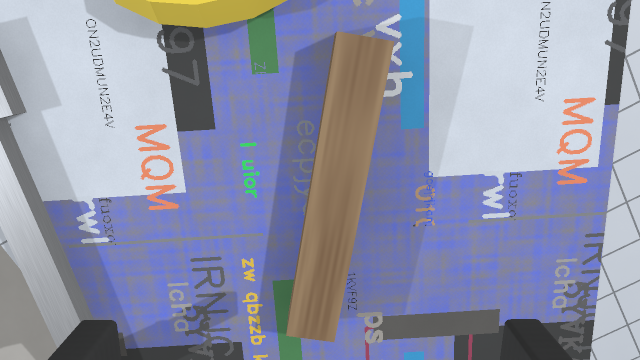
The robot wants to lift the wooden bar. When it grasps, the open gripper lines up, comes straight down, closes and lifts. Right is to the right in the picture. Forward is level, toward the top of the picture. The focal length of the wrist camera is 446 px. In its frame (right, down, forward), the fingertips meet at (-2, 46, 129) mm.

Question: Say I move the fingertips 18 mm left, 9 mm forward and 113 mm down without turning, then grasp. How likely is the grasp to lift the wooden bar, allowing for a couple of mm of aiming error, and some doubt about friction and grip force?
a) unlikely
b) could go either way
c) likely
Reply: c

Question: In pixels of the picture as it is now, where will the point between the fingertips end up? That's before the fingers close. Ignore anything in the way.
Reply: (279, 195)

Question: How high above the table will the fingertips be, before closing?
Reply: 6 mm
